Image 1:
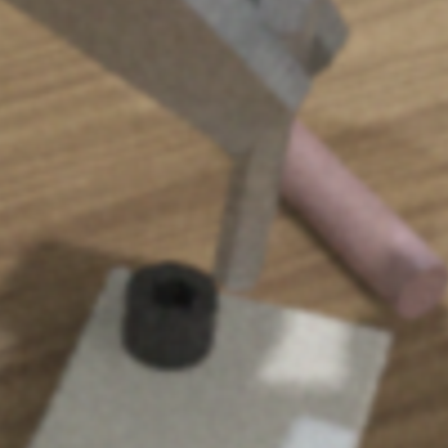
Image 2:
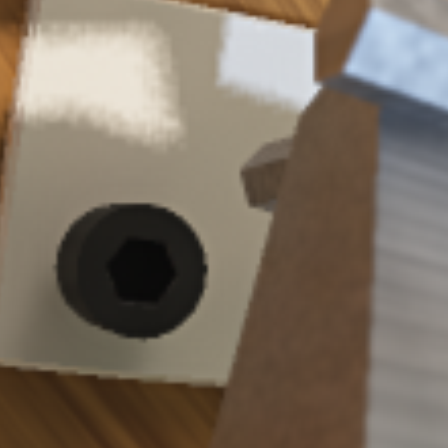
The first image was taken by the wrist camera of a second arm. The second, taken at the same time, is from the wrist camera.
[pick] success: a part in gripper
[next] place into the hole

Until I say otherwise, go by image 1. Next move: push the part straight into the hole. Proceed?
Not yet. Swing the part's rear end 3 degrees left, pivoting on its tip. Roll it 9 degrees counterclockwise, as seen from its rear end. Move the part 9 mm left and 10 mm away from the camera. Then guide it straight in.
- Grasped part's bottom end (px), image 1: (235, 277)
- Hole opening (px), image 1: (172, 292)
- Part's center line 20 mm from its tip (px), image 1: (257, 170)
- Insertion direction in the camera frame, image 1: [-0.02, 0.66, 0.75]
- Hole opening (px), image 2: (143, 271)
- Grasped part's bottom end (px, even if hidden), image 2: (270, 180)
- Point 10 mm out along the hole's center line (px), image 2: (172, 276)
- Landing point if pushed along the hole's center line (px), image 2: (223, 183)
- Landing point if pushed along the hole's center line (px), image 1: (226, 342)

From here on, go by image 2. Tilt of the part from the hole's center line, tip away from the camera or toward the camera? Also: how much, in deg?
Unclear from this view: probably between 18 degrees toward and 11 degrees away. I'd look again from closer, or from another side.
